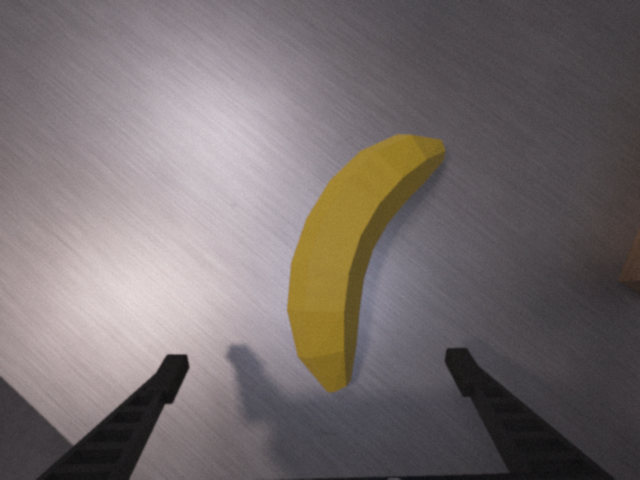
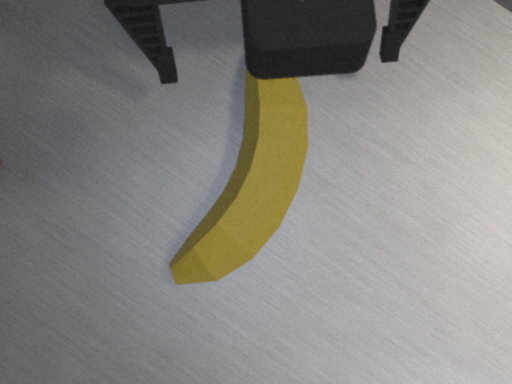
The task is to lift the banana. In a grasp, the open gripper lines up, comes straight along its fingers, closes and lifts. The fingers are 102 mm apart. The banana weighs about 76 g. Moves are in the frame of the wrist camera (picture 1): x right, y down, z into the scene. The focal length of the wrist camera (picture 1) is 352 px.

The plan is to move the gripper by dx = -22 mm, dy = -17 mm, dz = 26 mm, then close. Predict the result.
It's held firmly, and lifts cleanly.
